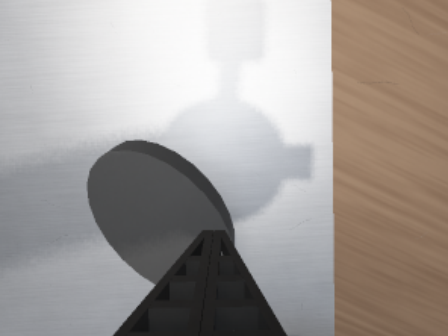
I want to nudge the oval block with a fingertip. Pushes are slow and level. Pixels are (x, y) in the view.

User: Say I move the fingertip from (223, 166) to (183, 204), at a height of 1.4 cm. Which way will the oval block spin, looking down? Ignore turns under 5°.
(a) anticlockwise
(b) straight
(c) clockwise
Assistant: b
